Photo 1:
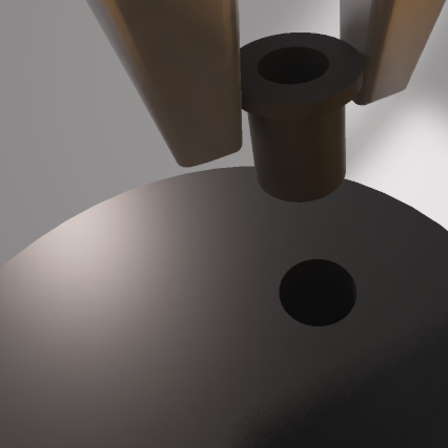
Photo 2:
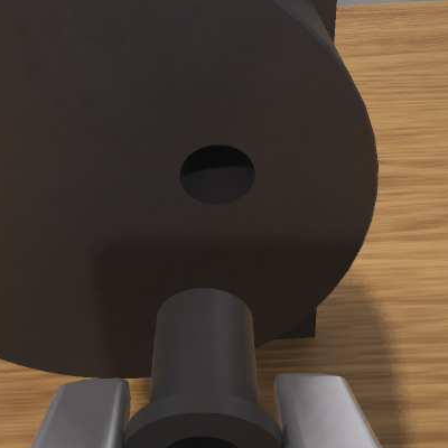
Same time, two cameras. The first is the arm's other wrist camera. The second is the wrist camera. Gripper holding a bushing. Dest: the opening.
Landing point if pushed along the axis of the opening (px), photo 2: (200, 180)
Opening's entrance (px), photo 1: (317, 290)
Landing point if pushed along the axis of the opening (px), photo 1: (305, 302)
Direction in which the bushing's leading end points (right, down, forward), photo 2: [0.02, -0.48, 0.88]
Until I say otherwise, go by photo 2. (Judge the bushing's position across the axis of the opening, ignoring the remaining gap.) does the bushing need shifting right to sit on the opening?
yes
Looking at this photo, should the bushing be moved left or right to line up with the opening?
It should be moved right.
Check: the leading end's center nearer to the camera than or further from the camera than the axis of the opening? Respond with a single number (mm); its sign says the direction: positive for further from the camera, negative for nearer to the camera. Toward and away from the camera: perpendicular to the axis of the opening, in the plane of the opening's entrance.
0.8
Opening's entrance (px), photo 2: (217, 175)
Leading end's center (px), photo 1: (300, 169)
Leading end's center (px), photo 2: (204, 321)
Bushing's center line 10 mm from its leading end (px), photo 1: (296, 108)
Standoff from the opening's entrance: 27.9 mm
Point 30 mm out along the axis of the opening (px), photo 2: (228, 331)
